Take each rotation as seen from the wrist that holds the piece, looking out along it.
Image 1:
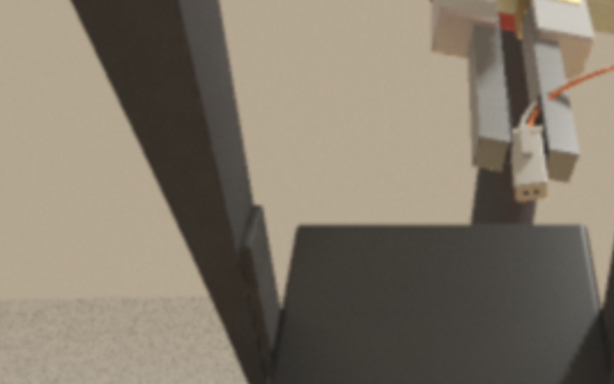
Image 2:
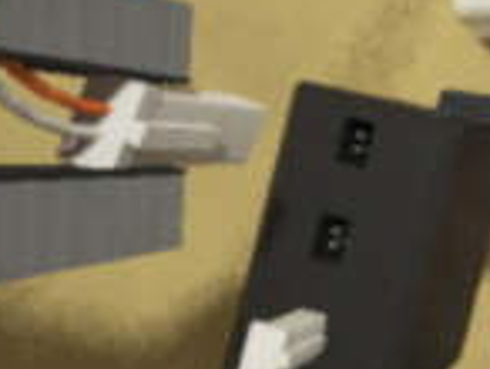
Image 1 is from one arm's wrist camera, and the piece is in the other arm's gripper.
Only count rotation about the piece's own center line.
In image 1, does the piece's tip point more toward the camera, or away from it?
Toward

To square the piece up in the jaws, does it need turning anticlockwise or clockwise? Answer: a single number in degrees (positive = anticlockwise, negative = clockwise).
+19.0
